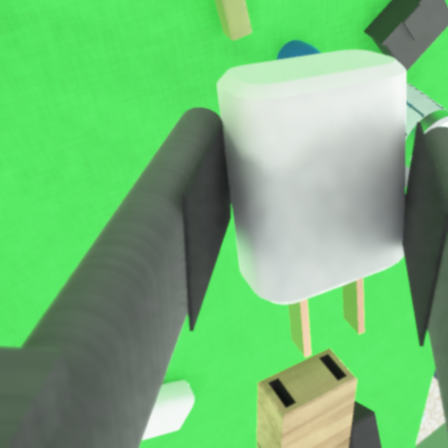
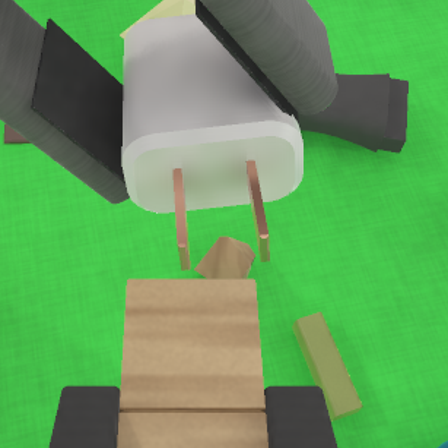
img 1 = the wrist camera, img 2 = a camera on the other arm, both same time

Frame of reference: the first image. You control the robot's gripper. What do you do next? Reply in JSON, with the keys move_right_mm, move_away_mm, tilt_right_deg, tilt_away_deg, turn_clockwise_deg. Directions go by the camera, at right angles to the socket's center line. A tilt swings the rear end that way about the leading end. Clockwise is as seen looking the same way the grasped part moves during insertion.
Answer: {"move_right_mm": -3.5, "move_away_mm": -4.3, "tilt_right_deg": 7, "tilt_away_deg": -4, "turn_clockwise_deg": -6}

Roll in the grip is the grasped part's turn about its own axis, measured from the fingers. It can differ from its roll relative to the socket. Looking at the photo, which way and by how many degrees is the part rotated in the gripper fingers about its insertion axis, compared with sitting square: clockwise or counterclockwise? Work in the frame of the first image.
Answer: counterclockwise, 30°

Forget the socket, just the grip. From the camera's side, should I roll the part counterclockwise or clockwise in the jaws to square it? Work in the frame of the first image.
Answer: clockwise
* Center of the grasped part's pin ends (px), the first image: (328, 337)
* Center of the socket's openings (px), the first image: (308, 379)
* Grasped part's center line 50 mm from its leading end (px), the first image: (315, 109)
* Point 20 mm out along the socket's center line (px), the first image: (313, 305)
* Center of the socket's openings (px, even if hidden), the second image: (190, 296)
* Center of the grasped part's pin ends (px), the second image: (224, 254)
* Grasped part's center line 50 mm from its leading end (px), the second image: (201, 69)
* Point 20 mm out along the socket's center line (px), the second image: (189, 189)
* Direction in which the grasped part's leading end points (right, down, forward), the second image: [0.05, 0.64, -0.77]
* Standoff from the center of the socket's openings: 8 mm
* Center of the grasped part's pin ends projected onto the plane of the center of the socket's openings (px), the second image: (226, 300)
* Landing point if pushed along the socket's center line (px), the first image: (325, 364)
